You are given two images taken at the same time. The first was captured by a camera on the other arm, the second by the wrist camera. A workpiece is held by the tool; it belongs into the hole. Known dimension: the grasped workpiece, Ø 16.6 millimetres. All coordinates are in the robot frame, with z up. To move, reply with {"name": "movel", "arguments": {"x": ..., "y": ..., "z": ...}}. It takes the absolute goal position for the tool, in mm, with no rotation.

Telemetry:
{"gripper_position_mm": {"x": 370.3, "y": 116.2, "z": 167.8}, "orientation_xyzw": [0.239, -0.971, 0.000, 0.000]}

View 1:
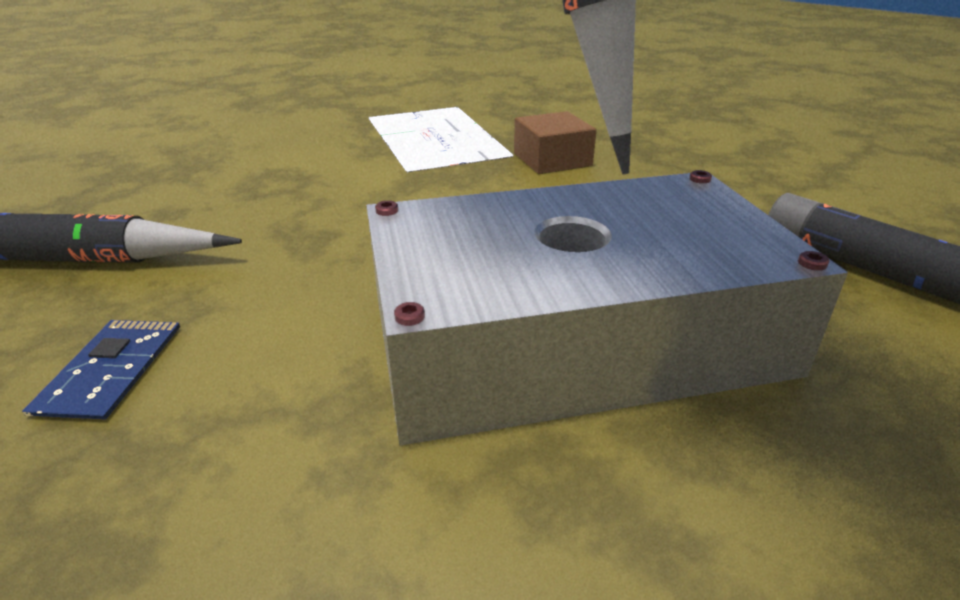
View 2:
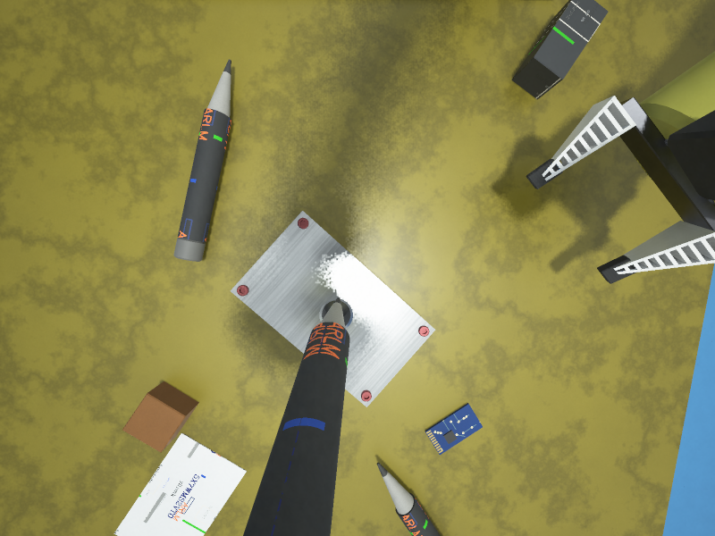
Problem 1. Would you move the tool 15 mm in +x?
{"name": "movel", "arguments": {"x": 385.3, "y": 116.2, "z": 167.8}}
